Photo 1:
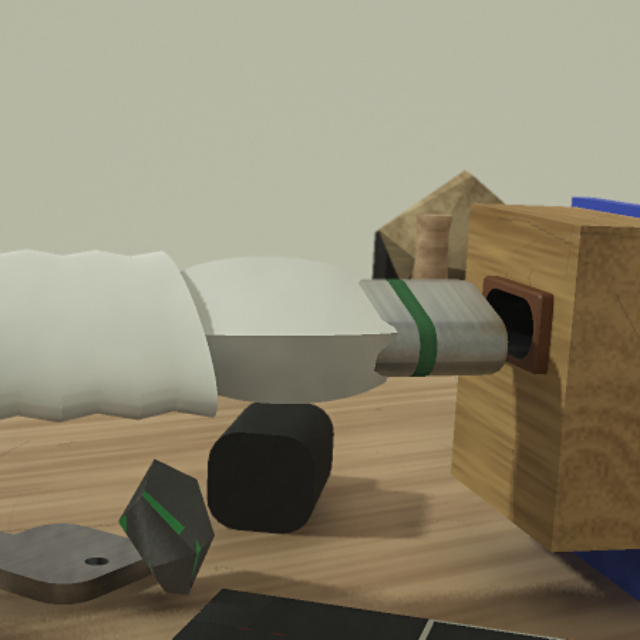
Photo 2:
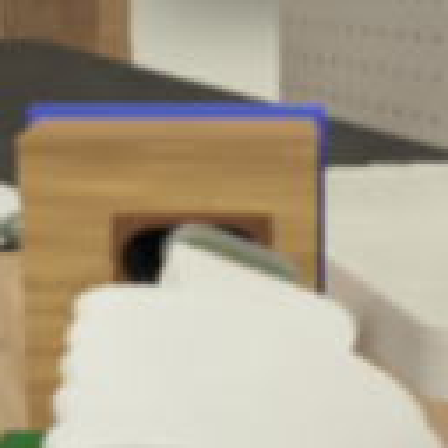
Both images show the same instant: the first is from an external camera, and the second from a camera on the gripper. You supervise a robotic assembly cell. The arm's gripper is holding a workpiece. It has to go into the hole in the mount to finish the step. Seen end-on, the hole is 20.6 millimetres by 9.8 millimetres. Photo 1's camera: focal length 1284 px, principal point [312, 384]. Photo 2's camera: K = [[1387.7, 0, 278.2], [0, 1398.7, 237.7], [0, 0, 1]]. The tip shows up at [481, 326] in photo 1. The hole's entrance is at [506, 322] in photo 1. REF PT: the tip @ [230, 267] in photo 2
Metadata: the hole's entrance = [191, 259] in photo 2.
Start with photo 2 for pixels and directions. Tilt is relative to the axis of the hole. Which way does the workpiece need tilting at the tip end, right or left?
Right
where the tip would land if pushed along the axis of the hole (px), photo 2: [231, 256]
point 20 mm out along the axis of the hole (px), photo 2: [182, 292]

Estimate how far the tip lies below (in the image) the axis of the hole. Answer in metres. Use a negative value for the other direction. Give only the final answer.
0.000
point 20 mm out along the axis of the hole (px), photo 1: [390, 321]

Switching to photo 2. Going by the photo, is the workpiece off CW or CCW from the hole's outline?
It's off 22° CW.

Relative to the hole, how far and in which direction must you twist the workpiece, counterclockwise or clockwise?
Twist it 22° counterclockwise.
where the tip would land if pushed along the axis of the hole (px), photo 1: [521, 326]
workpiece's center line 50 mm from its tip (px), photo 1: [171, 328]
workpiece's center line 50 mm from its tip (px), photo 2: [254, 375]

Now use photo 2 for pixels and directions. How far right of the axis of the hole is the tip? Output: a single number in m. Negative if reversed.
0.006
